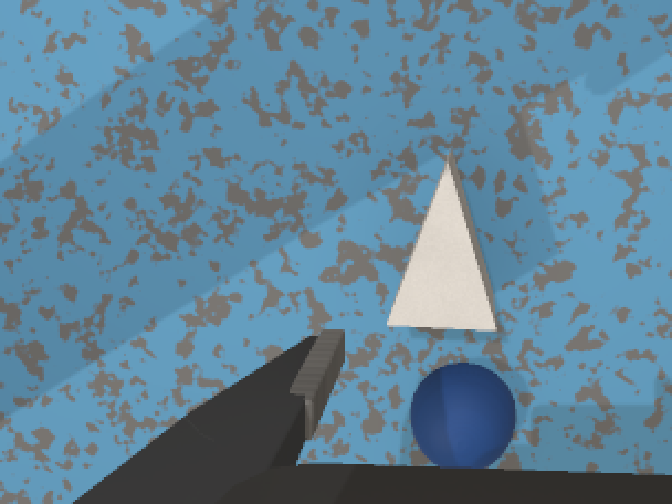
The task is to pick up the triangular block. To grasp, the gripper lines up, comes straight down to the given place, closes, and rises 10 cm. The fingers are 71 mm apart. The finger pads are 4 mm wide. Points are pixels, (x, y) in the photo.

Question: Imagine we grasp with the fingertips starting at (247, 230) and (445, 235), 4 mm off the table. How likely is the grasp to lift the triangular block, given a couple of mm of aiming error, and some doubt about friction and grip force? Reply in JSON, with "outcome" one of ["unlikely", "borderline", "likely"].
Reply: {"outcome": "unlikely"}
